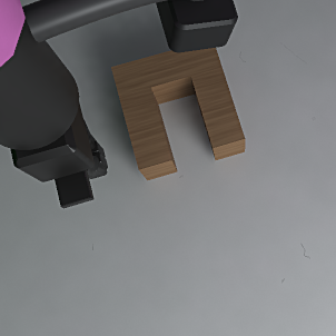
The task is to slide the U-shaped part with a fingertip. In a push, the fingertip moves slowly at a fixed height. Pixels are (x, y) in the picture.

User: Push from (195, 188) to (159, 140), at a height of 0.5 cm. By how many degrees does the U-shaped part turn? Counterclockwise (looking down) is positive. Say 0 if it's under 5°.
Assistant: -19
